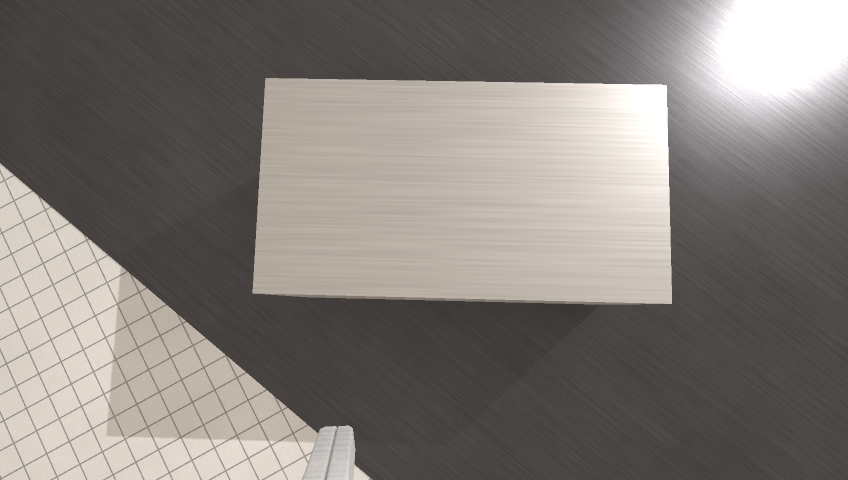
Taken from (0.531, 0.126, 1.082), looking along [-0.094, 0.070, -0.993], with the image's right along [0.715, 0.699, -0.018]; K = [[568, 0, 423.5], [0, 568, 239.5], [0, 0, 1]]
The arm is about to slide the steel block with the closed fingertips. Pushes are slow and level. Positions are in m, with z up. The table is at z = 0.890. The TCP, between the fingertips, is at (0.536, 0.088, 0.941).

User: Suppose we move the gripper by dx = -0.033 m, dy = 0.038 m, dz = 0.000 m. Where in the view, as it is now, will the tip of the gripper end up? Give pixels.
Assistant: (353, 228)

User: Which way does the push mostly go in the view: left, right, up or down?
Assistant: up

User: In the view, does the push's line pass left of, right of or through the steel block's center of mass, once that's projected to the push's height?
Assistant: Left of it

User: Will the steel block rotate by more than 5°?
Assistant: Yes

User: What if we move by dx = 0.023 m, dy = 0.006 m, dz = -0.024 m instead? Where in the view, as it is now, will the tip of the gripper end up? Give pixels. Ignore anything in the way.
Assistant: (423, 460)

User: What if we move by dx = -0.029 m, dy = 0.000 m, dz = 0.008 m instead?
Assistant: (243, 352)

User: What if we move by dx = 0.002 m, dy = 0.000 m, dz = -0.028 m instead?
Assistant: (359, 418)

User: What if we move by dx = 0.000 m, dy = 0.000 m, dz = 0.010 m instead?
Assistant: (331, 445)

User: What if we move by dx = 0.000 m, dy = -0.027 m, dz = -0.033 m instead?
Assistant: (292, 477)

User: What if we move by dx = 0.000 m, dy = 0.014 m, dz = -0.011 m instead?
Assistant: (384, 386)

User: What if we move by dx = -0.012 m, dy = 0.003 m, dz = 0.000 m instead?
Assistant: (313, 393)
